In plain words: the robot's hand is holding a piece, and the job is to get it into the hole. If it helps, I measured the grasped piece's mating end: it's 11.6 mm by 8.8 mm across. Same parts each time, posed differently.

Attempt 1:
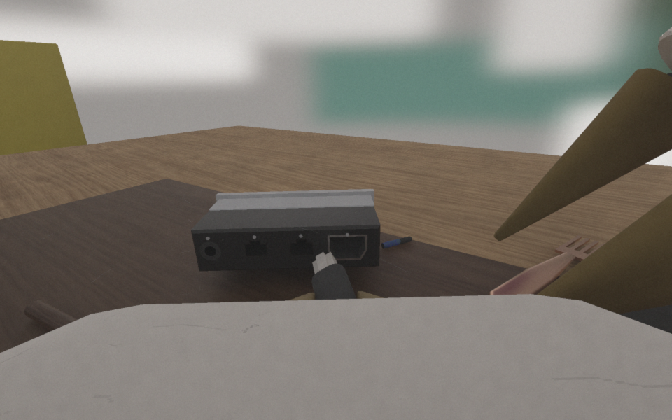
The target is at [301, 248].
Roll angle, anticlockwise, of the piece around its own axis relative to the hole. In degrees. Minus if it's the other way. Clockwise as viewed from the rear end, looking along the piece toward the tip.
+27
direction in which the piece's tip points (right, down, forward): [-0.18, -0.34, 0.92]

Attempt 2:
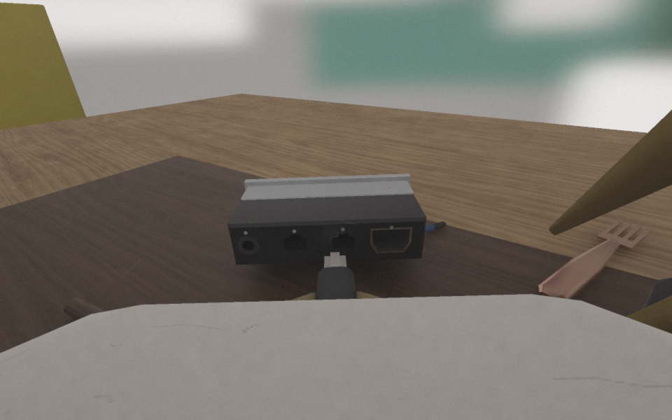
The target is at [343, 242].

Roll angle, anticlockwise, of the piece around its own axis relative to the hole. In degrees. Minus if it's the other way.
+1

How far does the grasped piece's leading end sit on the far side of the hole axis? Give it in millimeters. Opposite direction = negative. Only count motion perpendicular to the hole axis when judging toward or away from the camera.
+7
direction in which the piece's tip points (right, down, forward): [-0.01, -0.34, 0.94]

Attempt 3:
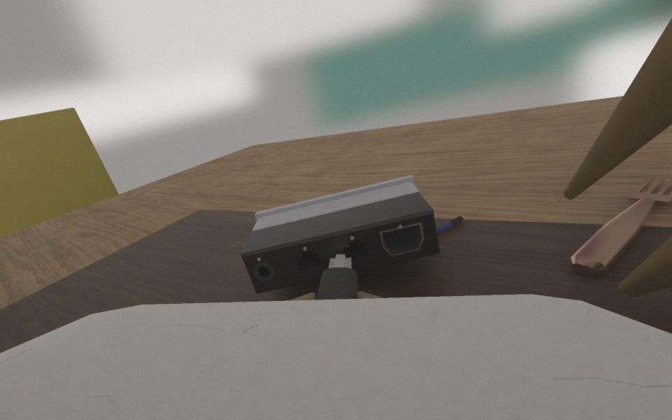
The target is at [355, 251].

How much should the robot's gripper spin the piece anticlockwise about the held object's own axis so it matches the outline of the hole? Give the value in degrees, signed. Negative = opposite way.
+10

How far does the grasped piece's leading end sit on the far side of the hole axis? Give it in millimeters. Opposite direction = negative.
+5
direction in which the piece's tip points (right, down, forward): [0.08, -0.29, 0.95]

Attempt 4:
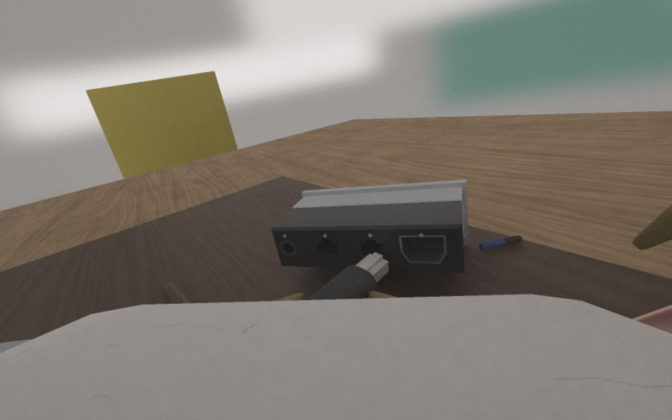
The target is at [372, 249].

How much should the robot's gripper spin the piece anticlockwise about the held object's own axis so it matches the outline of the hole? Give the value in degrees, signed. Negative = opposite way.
+9

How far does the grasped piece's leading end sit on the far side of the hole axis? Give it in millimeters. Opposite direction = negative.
+1
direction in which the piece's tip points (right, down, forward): [0.66, -0.37, 0.65]

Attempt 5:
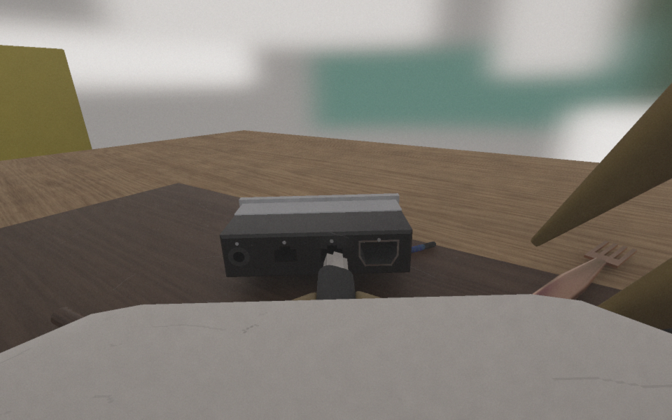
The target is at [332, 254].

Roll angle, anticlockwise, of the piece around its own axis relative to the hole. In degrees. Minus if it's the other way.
-19

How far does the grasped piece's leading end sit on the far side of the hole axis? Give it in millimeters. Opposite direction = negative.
0
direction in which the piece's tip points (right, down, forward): [-0.01, -0.34, 0.94]

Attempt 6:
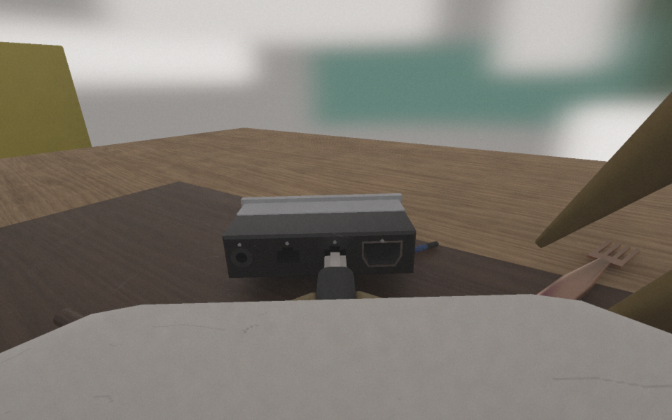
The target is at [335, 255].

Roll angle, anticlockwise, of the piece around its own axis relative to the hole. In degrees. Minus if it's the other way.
0

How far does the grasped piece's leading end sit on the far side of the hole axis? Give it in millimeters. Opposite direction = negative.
0
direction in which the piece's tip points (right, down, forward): [-0.01, -0.34, 0.94]

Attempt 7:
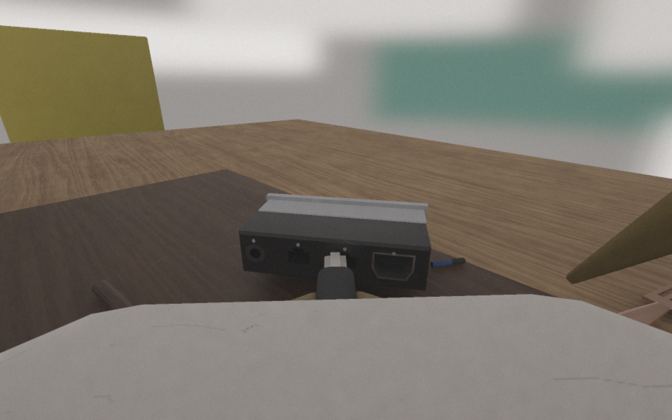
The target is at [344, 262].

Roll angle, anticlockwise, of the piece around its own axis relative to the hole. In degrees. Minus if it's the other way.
+2

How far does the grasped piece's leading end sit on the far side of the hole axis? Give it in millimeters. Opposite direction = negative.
-1
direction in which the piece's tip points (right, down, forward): [-0.01, -0.34, 0.94]

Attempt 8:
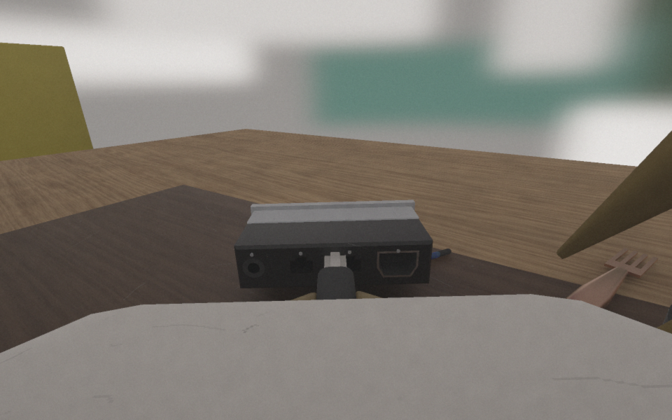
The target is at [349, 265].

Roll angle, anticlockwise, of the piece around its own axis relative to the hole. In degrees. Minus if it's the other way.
0

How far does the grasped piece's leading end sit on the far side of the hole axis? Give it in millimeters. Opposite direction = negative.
-4
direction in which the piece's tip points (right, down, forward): [-0.01, -0.35, 0.94]
